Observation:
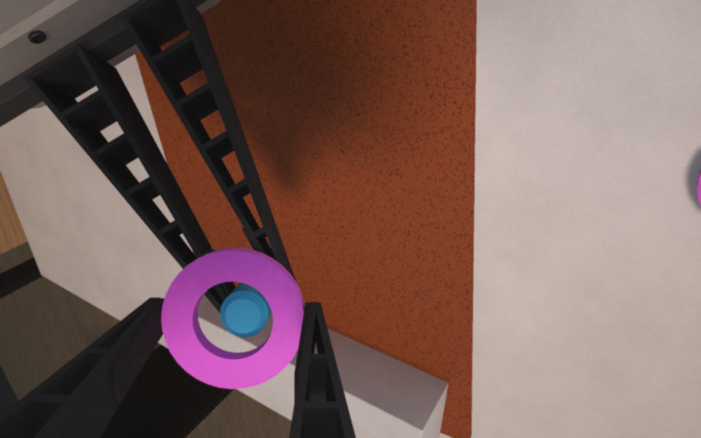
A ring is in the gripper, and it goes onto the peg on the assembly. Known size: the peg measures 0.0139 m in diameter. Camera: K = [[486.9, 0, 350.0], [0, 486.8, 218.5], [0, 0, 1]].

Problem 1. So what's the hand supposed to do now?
It's lined up and straight, so guide it straight on.
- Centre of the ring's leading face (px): x=236, y=315
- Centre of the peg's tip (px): x=242, y=316
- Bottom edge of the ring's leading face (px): x=238, y=380
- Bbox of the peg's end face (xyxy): [225, 298, 260, 333]
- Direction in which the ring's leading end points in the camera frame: [-0.01, -0.11, 0.99]
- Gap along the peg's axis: 2 mm
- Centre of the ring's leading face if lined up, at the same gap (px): x=241, y=318
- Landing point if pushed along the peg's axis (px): x=238, y=312
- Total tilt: 0°
